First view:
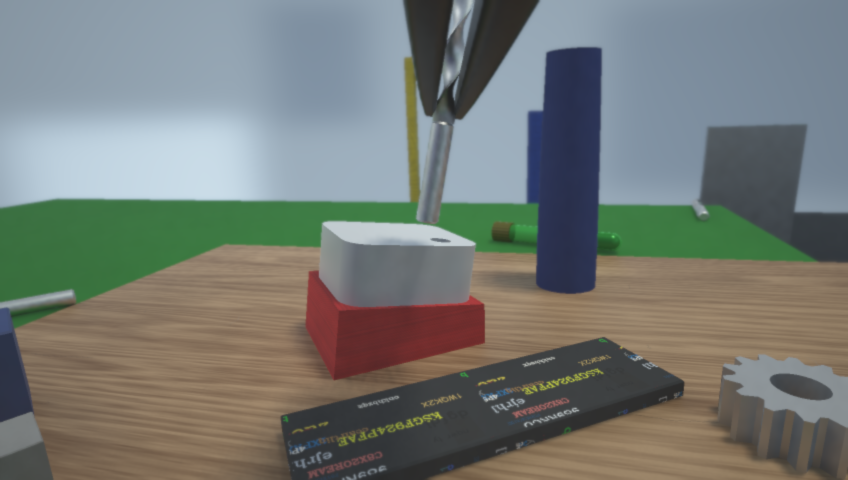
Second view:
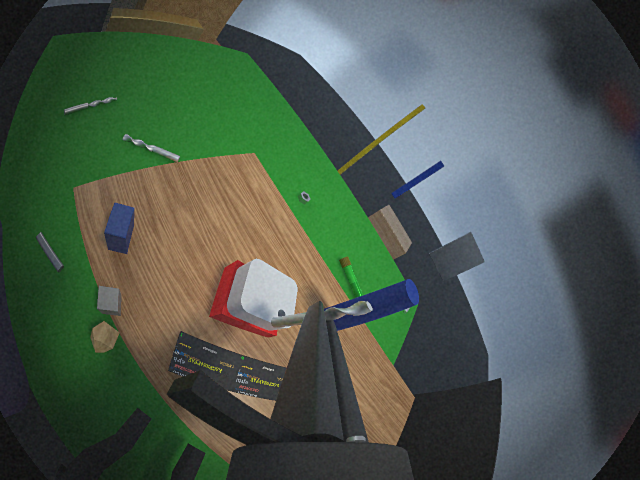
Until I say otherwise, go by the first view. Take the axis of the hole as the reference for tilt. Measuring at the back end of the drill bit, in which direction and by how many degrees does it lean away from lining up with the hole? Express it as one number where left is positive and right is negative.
-3.2°

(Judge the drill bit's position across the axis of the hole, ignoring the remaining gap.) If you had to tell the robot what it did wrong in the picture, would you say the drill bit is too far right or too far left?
I'd say it's too far left.

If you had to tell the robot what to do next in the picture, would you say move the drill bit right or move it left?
I'd say move it right.

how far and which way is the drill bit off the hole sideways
6 mm left

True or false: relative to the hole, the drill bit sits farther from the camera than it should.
False

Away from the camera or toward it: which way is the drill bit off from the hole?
toward

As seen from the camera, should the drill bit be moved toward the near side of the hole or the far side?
far
